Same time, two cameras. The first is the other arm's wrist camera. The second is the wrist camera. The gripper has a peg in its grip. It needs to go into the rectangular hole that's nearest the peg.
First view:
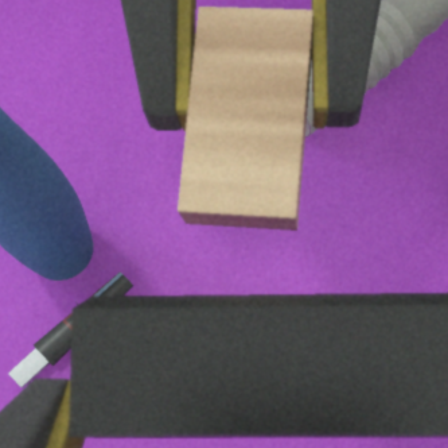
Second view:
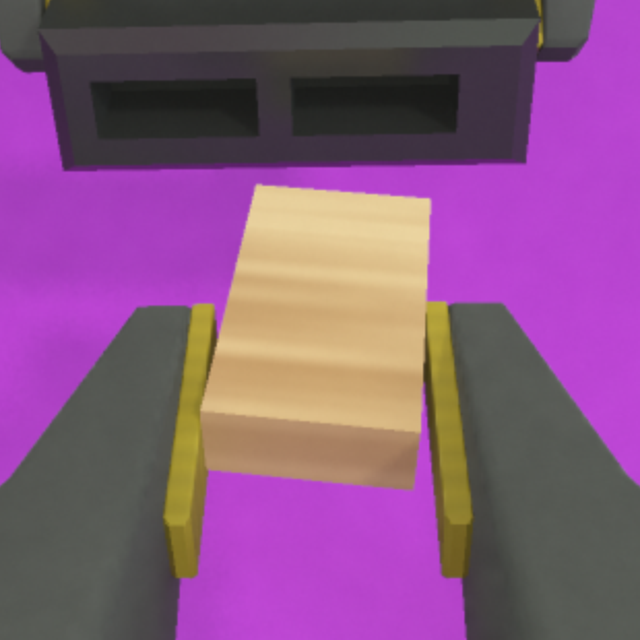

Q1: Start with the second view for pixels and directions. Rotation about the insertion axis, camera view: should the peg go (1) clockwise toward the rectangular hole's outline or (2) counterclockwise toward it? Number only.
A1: 2
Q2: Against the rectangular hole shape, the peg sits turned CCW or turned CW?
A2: CW
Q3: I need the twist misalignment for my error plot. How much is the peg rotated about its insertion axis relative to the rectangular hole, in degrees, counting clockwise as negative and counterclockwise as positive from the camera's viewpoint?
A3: -3°
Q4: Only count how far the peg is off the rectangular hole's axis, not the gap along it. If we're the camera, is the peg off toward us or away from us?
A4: away from us
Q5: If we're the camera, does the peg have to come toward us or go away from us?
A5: toward us
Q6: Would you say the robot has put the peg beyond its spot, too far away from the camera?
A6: Yes
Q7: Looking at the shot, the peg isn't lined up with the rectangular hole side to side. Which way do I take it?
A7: Right
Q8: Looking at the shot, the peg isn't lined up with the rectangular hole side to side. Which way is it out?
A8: Left
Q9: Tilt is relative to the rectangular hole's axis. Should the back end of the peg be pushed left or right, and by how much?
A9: Right, 5°
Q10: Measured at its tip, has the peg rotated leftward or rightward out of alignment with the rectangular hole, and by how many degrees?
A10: Rightward, 5°
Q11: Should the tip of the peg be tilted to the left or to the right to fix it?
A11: The tip should be tilted to the left.
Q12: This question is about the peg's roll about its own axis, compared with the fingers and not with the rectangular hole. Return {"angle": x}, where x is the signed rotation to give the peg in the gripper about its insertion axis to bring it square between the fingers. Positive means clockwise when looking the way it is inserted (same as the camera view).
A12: {"angle": -3}
